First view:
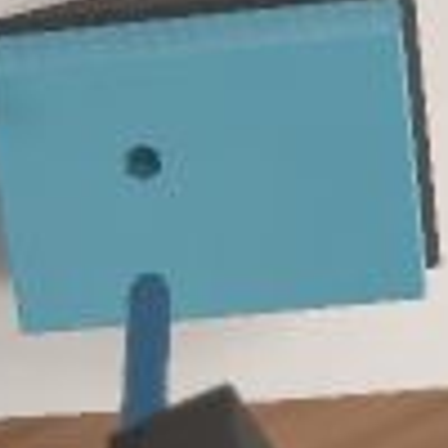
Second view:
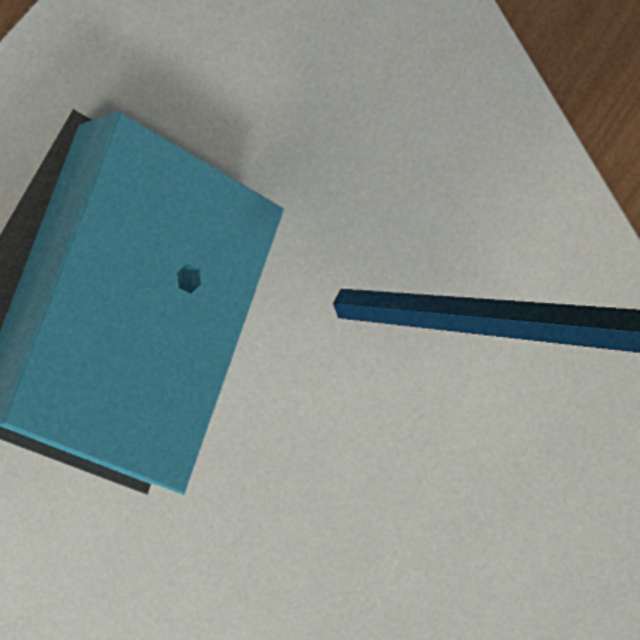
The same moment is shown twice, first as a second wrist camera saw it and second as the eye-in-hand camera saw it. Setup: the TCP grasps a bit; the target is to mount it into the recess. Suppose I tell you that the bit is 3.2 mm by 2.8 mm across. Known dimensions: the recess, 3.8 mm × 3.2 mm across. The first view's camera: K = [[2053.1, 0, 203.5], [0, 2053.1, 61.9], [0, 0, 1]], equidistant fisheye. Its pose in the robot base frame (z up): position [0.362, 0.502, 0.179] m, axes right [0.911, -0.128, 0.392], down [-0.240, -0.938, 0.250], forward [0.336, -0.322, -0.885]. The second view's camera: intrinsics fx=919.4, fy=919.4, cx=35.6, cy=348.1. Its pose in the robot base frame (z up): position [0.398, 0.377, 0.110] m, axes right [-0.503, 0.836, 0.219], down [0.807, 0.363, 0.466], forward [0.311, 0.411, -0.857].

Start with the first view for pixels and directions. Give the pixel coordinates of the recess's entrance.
[142, 162]

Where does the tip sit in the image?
[149, 289]

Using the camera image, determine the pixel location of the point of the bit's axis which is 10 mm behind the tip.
[147, 348]

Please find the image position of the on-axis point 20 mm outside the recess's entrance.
[120, 255]

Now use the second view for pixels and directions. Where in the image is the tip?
[344, 303]

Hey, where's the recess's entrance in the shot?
[189, 278]

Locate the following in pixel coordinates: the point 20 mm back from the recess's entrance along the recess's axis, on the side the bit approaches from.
[303, 275]

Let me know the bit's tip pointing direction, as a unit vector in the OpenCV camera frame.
[-0.39, -0.11, 0.92]

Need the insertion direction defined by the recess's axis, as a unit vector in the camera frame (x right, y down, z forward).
[-0.42, -0.05, 0.90]

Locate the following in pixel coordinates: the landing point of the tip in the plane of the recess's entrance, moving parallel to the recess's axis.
[181, 302]

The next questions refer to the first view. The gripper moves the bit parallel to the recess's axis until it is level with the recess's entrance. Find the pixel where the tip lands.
[175, 159]

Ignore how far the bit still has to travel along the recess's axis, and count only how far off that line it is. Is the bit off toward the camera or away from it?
toward

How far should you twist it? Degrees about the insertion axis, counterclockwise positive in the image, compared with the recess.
-20.6

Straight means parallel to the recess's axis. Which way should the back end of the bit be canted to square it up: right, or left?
It should be canted left.

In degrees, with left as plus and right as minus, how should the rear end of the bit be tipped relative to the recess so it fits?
+3.8°

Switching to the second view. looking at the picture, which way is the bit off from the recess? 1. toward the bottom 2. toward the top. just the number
1

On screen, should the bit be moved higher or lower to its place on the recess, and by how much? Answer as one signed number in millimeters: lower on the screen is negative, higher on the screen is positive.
+3 mm

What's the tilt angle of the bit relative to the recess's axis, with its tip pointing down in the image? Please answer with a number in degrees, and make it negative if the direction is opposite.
-3.2

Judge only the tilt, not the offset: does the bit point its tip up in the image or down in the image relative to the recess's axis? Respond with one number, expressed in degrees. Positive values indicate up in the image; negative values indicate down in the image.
+3.2
